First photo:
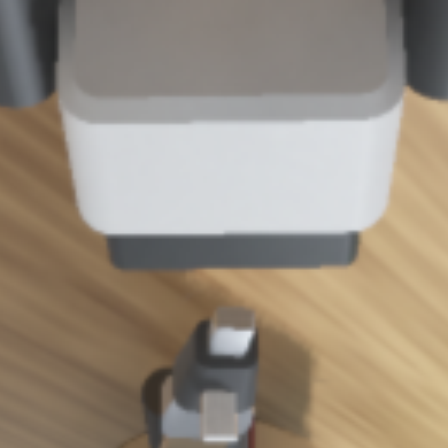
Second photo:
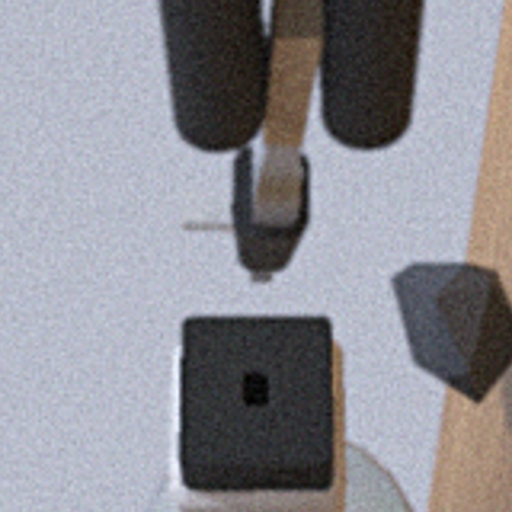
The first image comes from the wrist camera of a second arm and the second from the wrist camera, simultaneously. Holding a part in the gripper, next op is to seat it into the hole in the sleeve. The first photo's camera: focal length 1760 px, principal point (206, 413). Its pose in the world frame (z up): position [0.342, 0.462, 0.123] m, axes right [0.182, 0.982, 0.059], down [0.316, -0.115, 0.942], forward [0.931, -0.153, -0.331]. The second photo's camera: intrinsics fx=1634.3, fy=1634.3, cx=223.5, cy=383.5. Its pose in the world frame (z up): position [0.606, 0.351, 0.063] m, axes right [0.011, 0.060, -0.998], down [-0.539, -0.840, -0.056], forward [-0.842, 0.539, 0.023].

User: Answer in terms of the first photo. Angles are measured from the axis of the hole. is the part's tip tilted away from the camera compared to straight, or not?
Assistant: no
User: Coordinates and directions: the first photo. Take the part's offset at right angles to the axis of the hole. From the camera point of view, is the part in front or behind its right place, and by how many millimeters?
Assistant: Behind, 1 mm
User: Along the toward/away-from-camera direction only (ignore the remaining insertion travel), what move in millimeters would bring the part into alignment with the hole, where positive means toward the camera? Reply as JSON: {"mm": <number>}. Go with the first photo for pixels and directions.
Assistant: {"mm": 1}
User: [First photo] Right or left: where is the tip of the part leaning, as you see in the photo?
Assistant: right
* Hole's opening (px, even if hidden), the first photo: (232, 169)
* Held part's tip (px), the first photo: (234, 318)
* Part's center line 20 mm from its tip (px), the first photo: (211, 389)
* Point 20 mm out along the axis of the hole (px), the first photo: (233, 288)
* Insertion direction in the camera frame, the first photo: [-0.02, -0.37, -0.93]
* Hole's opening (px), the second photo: (256, 388)
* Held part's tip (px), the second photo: (260, 266)
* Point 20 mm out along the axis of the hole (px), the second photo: (250, 307)
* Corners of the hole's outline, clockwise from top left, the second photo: (243, 371), (268, 371), (268, 404), (243, 405)
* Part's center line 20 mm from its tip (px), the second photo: (272, 179)
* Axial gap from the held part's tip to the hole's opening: 28 mm
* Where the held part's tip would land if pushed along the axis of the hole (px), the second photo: (266, 387)
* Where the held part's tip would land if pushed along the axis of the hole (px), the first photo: (233, 156)
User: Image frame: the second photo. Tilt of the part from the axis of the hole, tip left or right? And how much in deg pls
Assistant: 4 degrees left
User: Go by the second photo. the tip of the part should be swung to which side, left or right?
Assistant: right
